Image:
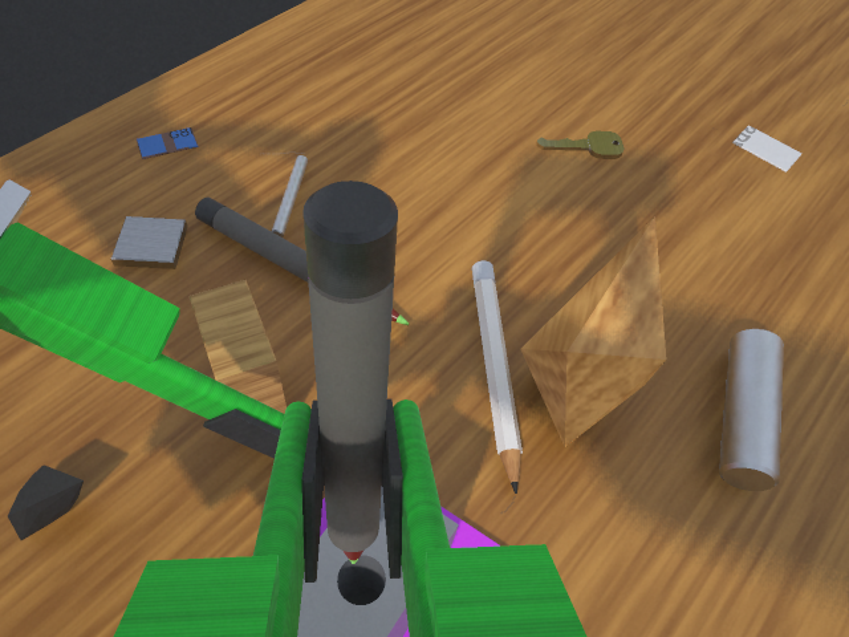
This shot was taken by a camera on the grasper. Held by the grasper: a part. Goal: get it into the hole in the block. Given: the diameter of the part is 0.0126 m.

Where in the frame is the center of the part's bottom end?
[353, 561]
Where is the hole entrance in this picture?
[361, 579]
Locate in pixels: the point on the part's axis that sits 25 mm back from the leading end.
[353, 521]
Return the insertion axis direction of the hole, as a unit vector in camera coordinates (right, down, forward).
[-0.07, 0.56, 0.82]
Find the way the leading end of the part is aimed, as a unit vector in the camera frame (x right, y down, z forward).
[-0.08, 0.65, 0.76]
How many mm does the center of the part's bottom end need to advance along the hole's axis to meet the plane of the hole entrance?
Can't tell exactly when looking along the axis: probably 0 to 17 mm. A side view would settle it.
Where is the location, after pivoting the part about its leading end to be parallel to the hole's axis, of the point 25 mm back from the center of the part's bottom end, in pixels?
[351, 533]
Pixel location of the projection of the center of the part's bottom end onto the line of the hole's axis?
[361, 568]
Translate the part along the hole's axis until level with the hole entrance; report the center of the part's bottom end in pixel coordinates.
[354, 573]
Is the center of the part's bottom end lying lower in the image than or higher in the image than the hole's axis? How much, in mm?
Higher, 1.8 mm
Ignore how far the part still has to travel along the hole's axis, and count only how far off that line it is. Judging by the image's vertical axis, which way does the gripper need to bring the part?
Down
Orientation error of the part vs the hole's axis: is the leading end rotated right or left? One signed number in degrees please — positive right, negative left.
0
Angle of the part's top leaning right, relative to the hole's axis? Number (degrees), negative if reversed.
0
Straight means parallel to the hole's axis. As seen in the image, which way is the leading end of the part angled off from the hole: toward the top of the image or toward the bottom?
bottom
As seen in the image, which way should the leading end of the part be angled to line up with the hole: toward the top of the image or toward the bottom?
top
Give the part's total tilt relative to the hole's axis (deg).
6°
